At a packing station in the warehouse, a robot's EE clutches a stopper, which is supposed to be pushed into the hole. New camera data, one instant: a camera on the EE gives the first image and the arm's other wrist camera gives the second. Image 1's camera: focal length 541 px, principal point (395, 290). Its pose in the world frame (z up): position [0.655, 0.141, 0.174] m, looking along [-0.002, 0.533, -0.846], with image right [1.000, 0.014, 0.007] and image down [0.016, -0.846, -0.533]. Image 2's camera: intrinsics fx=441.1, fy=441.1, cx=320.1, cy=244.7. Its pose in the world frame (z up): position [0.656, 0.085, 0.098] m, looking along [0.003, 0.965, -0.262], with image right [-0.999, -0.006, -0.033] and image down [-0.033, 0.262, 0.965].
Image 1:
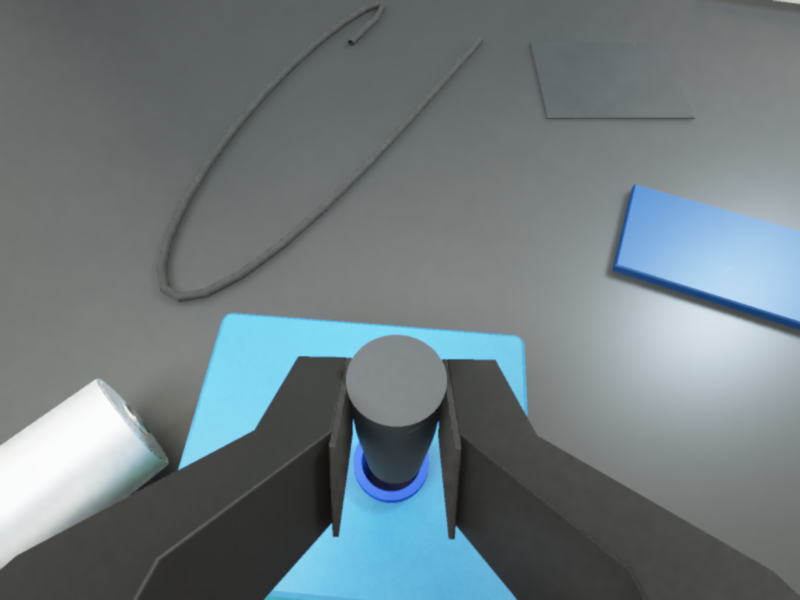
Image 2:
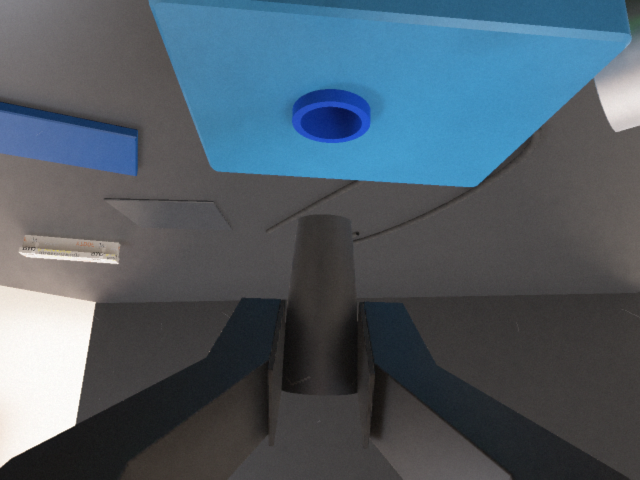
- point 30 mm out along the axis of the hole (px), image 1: (391, 417)

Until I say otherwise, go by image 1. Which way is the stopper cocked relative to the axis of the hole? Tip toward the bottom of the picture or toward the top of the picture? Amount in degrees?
3° down

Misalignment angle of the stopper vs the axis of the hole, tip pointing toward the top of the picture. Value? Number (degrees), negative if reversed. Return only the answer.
-3
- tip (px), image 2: (324, 221)
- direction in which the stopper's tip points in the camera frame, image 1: [-0.01, 0.58, 0.81]

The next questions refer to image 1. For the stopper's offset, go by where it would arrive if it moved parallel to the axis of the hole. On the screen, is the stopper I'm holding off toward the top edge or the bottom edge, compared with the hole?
bottom

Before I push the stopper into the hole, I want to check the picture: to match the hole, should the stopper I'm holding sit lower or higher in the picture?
higher
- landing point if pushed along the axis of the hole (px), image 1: (394, 485)

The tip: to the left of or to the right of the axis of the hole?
right
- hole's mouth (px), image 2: (331, 124)
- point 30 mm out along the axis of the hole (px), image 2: (327, 251)
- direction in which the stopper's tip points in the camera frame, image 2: [0.03, -0.98, 0.21]
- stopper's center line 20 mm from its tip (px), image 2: (321, 322)
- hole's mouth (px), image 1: (391, 460)
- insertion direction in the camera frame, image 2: [0.03, -0.96, 0.26]
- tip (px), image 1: (395, 454)
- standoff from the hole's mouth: 25.3 mm
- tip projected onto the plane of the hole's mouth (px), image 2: (328, 110)
